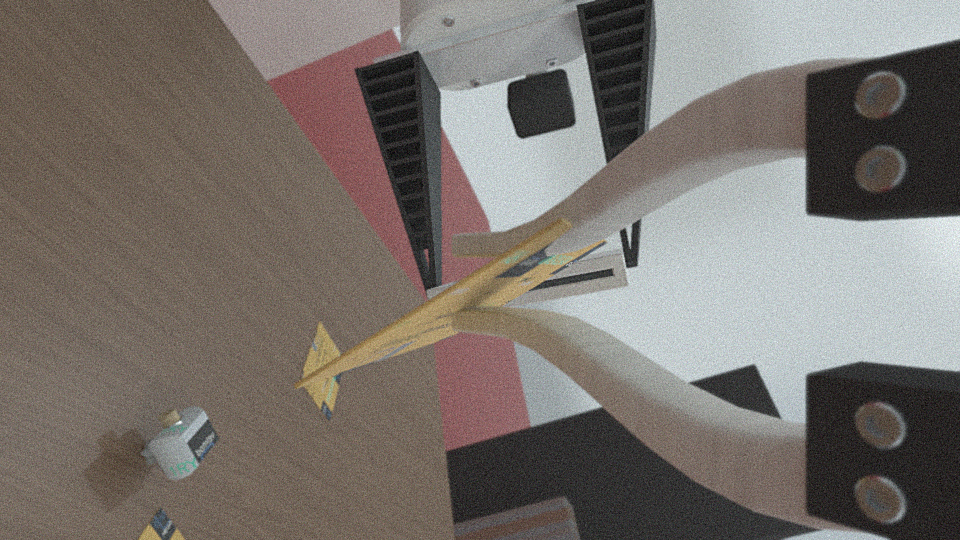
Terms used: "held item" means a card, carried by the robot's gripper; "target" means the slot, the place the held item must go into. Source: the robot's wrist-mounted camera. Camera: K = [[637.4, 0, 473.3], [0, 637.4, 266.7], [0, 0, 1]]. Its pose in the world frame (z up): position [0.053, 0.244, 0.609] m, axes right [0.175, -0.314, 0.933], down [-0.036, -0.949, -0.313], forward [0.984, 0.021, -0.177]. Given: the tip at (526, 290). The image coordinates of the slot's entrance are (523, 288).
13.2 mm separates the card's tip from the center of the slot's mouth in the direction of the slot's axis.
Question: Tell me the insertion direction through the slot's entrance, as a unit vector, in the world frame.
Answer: [1.00, 0.00, 0.06]
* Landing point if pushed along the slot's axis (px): (532, 286)

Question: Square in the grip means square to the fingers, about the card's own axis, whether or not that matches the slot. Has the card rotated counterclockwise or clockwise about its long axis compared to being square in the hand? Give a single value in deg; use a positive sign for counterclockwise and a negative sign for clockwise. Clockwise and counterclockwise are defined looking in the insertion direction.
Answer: 31.0

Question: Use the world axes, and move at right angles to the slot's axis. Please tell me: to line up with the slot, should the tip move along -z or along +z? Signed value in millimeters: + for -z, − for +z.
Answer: 3
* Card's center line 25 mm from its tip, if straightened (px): (511, 299)
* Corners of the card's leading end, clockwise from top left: (453, 331), (601, 242), (603, 245), (455, 334)

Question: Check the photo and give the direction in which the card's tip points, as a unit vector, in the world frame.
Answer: [0.99, -0.07, 0.09]

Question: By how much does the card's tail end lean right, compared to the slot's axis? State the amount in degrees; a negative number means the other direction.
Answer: -2.9

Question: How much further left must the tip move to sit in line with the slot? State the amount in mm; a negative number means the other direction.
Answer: 3

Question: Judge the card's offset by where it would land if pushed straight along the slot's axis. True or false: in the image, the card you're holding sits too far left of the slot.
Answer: False

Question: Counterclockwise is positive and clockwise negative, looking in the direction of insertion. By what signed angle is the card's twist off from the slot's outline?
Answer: +20.4°

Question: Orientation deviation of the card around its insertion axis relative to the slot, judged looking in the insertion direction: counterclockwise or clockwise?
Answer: counterclockwise
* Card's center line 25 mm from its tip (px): (506, 293)

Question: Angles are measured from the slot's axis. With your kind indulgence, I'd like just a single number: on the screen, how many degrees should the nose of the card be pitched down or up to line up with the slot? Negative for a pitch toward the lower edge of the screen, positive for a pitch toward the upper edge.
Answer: +3.1°

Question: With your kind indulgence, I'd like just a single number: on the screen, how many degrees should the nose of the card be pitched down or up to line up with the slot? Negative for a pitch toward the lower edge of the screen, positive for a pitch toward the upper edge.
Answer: +3.1°

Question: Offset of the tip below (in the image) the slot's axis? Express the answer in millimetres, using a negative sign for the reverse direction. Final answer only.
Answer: -1

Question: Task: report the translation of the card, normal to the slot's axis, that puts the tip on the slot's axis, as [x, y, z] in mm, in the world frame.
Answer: [0.2, 0.2, -2.9]
